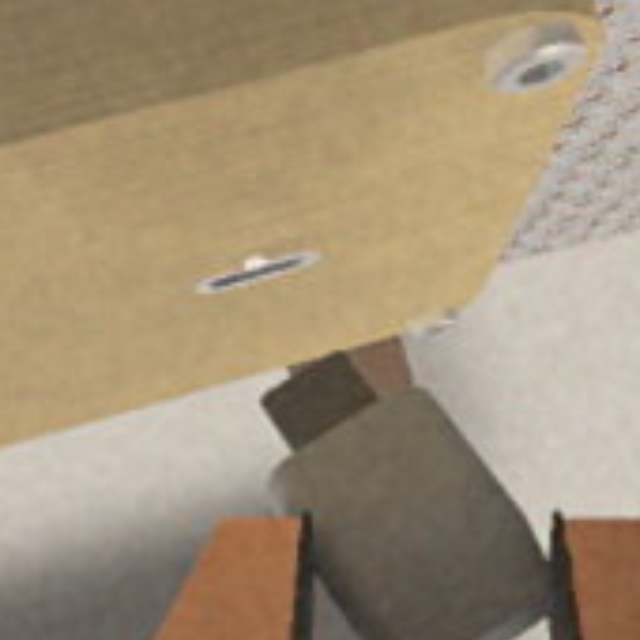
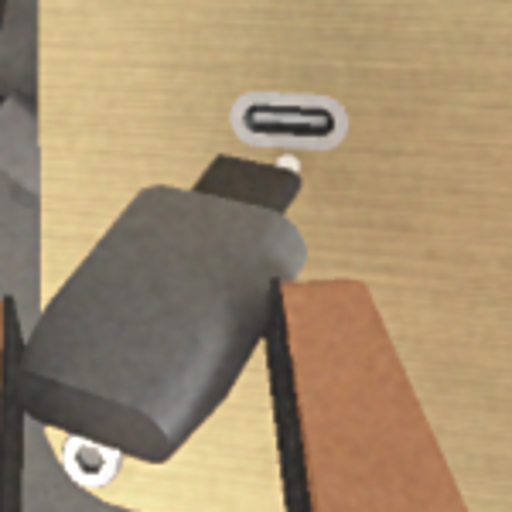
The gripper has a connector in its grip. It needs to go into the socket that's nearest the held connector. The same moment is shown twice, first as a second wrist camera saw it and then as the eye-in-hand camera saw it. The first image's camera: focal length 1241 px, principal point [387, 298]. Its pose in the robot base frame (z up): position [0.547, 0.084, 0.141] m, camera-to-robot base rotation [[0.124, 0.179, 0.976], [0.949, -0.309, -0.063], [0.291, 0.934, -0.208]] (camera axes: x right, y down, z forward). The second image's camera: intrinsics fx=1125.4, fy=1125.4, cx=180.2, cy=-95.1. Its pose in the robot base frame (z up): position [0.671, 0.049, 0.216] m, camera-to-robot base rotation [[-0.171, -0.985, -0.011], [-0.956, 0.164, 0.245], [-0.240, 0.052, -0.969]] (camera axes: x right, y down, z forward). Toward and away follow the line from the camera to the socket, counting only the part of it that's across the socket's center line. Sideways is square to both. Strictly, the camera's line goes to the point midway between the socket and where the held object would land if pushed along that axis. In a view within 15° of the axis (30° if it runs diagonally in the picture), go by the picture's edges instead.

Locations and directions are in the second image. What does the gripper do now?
Tilt the connector's tail end 2 degrees to the right and 27 degrees toward the viewer, pivoting on its tip. Shift the connector 2.2 mm toward the viewer. Then slide it straight in.
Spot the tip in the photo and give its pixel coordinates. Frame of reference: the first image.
[302, 377]
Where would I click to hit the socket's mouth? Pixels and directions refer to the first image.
[258, 272]
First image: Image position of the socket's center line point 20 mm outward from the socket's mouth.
[324, 500]
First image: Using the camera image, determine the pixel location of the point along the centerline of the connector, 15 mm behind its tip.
[401, 517]
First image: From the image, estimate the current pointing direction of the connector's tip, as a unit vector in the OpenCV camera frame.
[-0.53, -0.67, 0.52]
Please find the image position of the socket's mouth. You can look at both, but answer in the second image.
[288, 120]
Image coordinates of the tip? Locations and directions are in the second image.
[258, 171]
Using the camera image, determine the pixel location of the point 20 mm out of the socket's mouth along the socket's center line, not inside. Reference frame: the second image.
[249, 183]
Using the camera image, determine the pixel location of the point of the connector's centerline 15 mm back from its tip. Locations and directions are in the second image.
[172, 293]
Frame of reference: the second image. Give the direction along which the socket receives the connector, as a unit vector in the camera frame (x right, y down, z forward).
[0.24, -0.05, 0.97]
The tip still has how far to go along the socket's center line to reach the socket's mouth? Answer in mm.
10.0 mm
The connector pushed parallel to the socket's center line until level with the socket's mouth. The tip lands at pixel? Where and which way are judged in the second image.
[276, 140]
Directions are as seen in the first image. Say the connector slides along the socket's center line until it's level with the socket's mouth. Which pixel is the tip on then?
[269, 262]
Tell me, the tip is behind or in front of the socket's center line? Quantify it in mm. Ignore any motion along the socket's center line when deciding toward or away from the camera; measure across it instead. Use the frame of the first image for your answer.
1.9 mm in front
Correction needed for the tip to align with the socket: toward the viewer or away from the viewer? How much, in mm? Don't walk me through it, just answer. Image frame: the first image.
1.9 mm away
